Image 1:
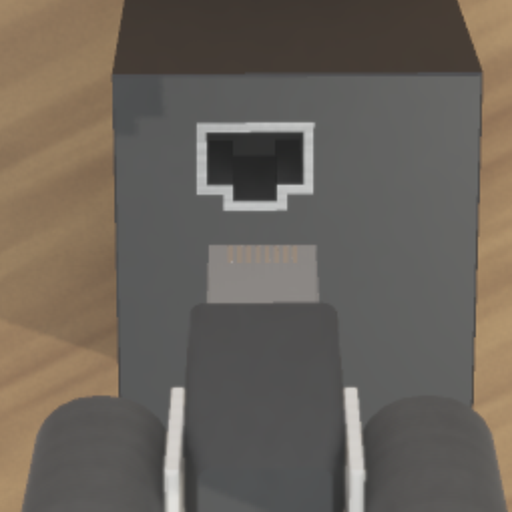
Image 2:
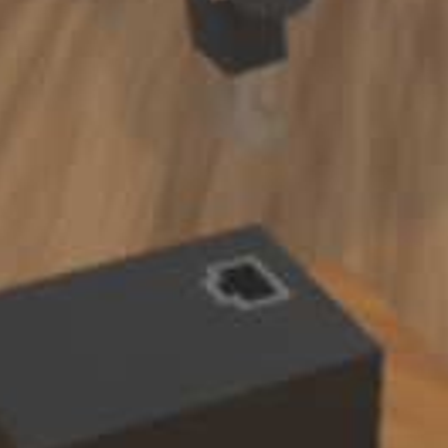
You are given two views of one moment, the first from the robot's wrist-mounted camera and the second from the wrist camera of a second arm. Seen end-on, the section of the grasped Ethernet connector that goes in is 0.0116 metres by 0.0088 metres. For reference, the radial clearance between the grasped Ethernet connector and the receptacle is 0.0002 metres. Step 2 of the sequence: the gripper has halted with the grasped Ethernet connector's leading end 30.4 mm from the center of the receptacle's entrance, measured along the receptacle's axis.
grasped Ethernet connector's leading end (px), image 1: [262, 270]
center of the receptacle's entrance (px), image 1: [255, 158]
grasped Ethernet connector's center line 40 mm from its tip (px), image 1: [265, 502]
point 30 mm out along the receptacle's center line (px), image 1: [258, 263]
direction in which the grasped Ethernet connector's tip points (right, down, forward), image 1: [-0.01, -0.36, 0.93]
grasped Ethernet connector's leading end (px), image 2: [247, 130]
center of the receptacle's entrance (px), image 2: [247, 282]
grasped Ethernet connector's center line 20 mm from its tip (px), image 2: [236, 24]
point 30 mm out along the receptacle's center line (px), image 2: [249, 131]
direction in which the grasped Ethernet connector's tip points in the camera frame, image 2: [0.04, 0.86, 0.51]
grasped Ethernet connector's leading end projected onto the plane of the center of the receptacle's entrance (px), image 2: [245, 284]
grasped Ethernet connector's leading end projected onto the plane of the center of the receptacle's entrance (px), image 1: [258, 163]
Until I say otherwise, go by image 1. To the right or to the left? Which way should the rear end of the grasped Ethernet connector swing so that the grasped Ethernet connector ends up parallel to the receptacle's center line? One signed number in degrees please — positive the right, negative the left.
1
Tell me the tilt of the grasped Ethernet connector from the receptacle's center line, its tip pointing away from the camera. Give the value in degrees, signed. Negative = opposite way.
-6
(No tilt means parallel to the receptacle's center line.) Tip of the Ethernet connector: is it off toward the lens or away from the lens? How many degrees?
Toward the lens, 6°
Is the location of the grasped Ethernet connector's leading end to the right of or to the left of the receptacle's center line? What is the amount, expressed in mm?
right, 0.4 mm
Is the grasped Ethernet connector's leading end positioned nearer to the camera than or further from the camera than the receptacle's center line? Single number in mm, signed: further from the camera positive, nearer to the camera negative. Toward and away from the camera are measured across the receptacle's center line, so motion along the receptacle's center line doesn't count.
0.7
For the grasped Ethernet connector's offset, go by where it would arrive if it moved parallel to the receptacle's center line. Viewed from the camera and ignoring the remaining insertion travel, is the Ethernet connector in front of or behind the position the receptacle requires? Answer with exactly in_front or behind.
behind
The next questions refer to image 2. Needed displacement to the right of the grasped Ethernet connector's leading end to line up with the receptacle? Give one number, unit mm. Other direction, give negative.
0.4
